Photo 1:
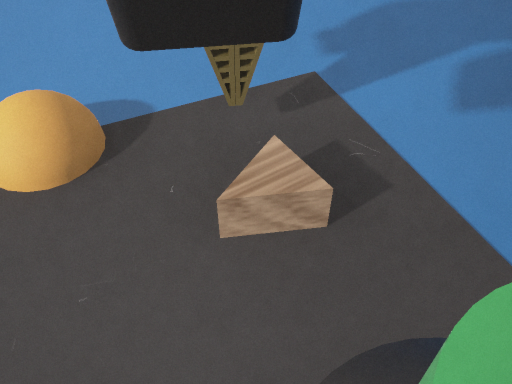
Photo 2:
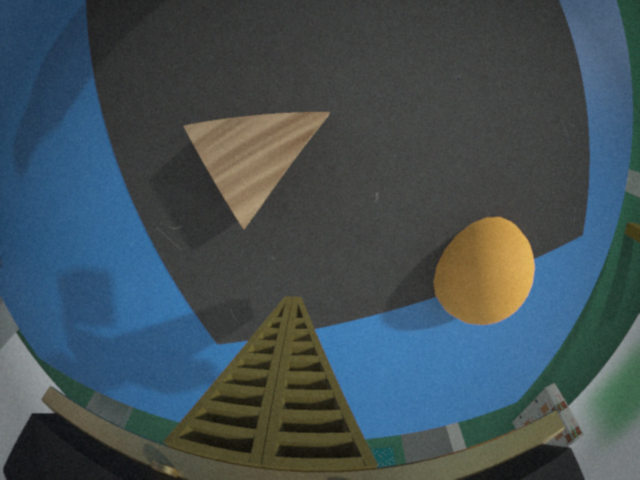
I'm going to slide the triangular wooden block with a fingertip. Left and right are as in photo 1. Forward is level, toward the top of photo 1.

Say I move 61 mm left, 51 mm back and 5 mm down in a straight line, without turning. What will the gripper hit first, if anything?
Nothing
